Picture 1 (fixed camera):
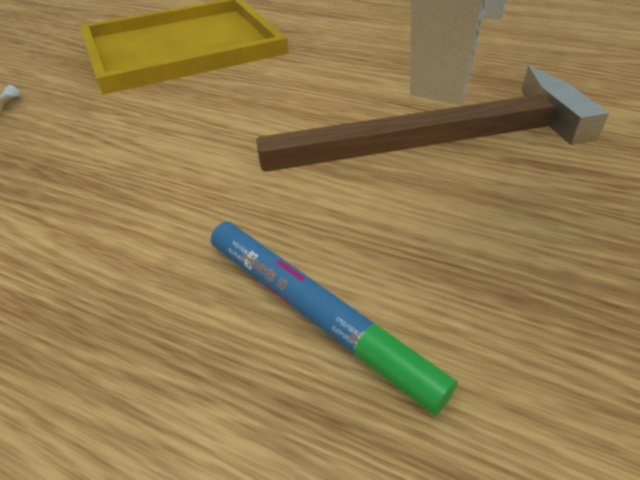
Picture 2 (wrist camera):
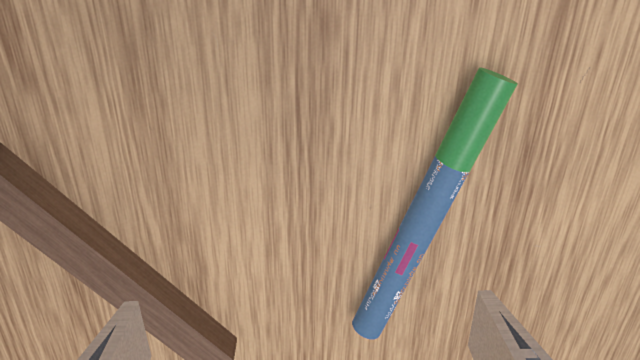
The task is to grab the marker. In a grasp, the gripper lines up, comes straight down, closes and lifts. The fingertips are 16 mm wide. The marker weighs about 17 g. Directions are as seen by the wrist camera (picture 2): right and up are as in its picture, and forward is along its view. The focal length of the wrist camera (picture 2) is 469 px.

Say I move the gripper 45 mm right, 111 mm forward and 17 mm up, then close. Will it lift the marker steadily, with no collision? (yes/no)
yes
